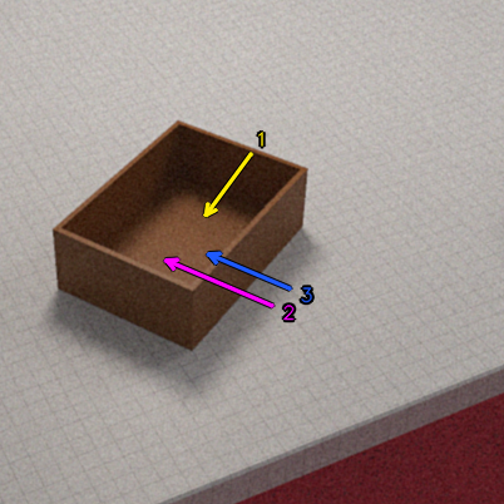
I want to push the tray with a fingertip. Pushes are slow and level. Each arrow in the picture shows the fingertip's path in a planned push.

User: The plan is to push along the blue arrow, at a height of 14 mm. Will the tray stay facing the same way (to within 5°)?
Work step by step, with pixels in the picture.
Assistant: The push goes from [289, 288] to [208, 254].
In the picture, it goes mostly left.
The center of mass is at [184, 235]. Projected to the push's height, it's at [184, 242].
The push's line passes through the center of mass.
Pushing left, through the center of mass, slides it with almost no turn.
Answer: Yes
